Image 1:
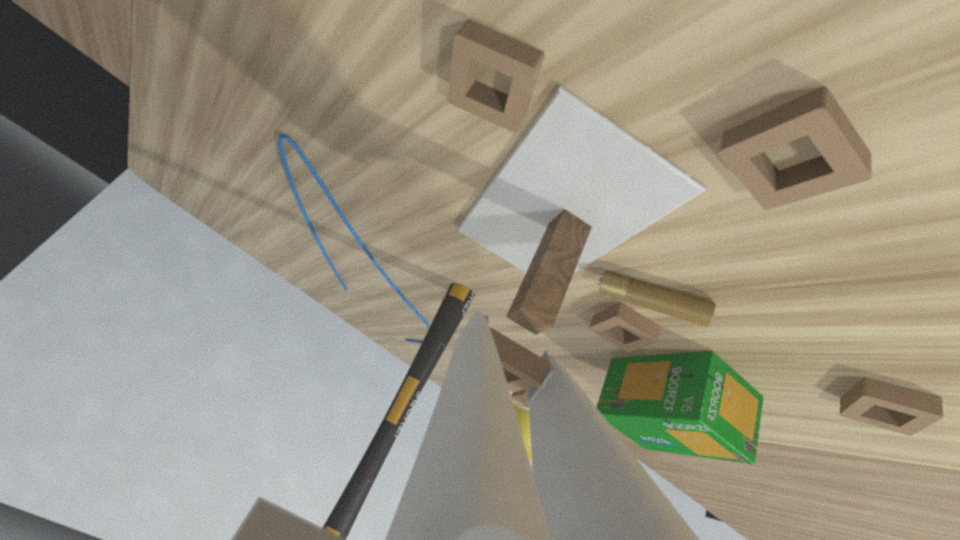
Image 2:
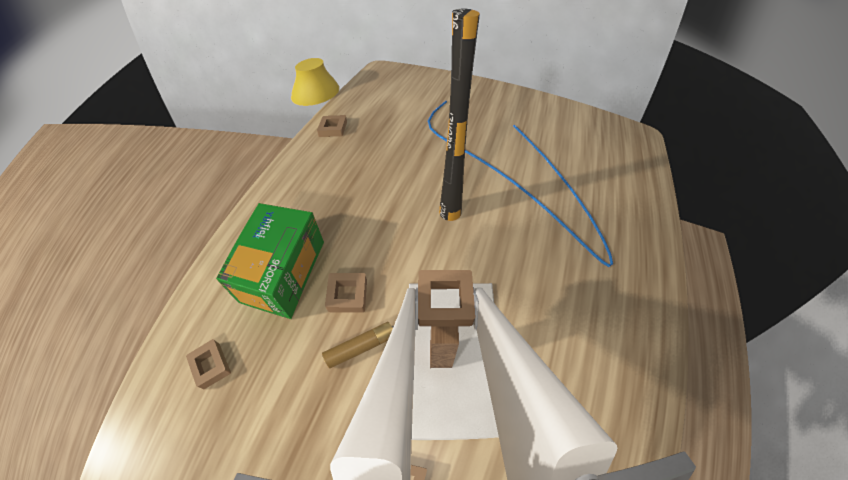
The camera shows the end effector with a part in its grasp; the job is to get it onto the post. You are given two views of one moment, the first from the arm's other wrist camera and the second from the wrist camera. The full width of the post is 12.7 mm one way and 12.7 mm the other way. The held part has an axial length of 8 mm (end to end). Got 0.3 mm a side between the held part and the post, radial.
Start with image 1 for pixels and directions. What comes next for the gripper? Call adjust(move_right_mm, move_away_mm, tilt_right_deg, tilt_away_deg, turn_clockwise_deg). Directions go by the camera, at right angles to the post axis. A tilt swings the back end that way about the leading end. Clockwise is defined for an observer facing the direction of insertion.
adjust(2.9, -10.0, 0, 0, 0)
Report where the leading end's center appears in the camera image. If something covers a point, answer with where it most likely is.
(506, 351)
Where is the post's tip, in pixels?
(528, 321)
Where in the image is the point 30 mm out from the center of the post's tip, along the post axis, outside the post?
(493, 402)
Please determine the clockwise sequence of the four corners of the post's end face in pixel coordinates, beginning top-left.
(505, 317), (520, 307), (552, 326), (535, 334)
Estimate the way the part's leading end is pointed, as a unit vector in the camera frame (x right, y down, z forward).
[0.41, -0.79, 0.46]
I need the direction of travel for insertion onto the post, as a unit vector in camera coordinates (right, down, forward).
[0.41, -0.79, 0.46]
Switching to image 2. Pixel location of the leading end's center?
(445, 302)
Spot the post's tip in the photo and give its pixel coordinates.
(445, 330)
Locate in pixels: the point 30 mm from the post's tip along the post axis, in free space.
(449, 303)
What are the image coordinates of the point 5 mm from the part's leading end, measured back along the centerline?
(445, 297)
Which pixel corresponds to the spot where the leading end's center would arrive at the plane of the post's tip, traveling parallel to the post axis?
(444, 310)
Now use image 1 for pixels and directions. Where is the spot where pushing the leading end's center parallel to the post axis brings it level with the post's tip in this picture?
(516, 328)
